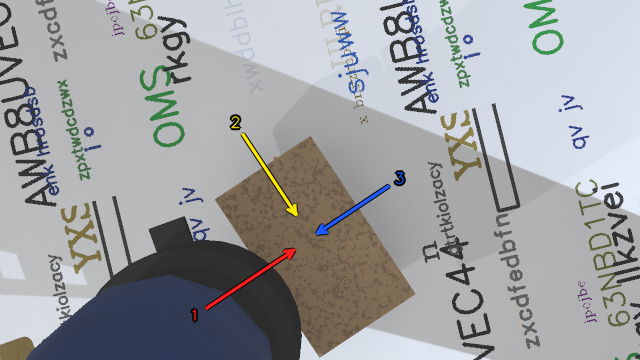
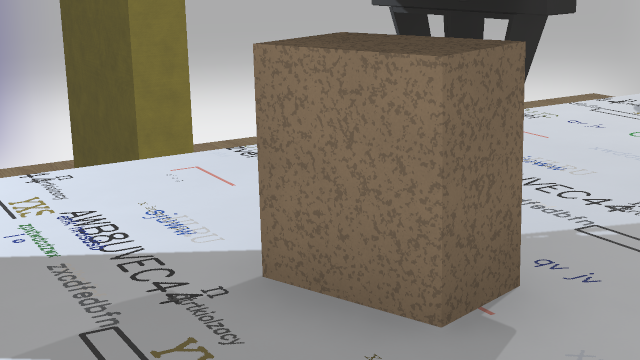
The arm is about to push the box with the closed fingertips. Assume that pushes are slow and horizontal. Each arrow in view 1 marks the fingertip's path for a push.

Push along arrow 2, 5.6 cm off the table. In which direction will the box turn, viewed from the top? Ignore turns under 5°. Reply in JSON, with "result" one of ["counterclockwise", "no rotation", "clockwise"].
{"result": "no rotation"}

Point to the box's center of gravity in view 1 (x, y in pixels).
[315, 239]
